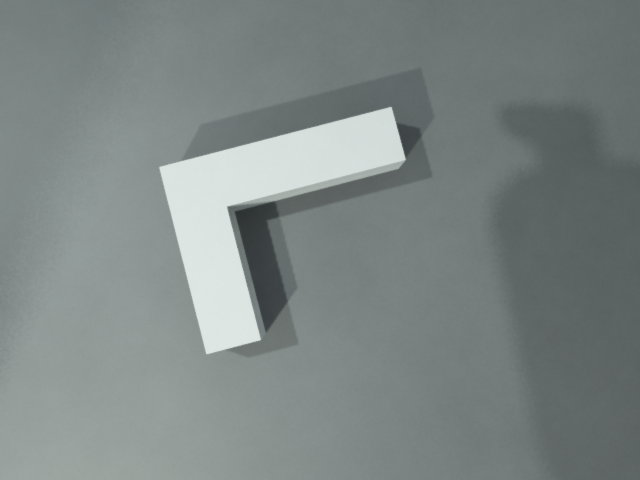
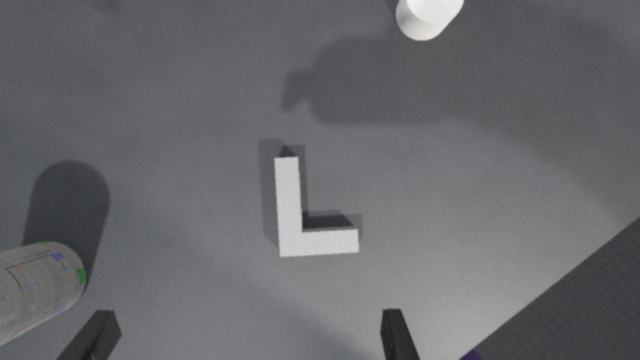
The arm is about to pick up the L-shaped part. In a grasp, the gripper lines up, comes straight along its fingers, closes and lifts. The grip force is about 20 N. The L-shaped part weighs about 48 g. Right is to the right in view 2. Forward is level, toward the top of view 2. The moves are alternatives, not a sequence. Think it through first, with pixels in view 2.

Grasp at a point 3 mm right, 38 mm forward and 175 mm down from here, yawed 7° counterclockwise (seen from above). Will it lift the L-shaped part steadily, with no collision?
Open fingertips: (233, 201) and (345, 188)
Their height above the table: 11 mm
Way in: clear.
The fingers overlap it by 13 mm from their tips.
Width at the pads: 20 mm
Once gripped, the pads press on it head-on.
Weight: about 48 g
Center of mass: (304, 218)
The pads can hold that.
Answer: Yes.

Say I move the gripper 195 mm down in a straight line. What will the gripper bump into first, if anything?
Path of the gripper's tip: (250, 321) to (288, 233)
Height above the table: 186 mm to -9 mm
After 164 mm, a finger hits the L-shaped part at (346, 245).
Answer: The L-shaped part

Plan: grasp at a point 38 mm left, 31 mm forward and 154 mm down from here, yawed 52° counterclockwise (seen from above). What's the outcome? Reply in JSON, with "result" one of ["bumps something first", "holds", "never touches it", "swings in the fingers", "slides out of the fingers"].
Open fingertips: (201, 253) and (275, 157)
Their height above the table: 32 mm
Way in: clear.
Between the pads: nothing. They close 10 mm short of it.
Answer: {"result": "never touches it"}

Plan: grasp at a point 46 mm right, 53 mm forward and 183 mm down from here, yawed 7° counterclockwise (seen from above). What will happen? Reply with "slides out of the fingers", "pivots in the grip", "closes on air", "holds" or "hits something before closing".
Open fingertips: (281, 184) and (391, 172)
Their height above the table: 3 mm
Way in: a finger hits the L-shaped part at (277, 202).
Answer: hits something before closing

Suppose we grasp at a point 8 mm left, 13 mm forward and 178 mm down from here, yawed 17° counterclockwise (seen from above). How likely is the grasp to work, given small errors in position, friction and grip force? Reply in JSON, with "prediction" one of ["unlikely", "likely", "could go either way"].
Open fingertips: (223, 238) and (331, 205)
Their height above the table: 8 mm
Way in: clear.
The fingers overlap it by 16 mm from their tips.
Width at the pads: 21 mm
Once gripped, the pads press on it head-on.
Weight: about 48 g
Center of mass: (304, 218)
The pads can hold that.
Answer: {"prediction": "likely"}
